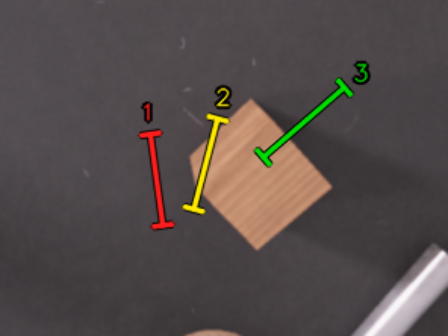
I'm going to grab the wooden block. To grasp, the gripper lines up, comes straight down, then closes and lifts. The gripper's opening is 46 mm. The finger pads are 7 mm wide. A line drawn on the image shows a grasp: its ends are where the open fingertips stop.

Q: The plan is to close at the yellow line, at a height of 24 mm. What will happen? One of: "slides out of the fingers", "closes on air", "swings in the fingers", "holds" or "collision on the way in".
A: slides out of the fingers
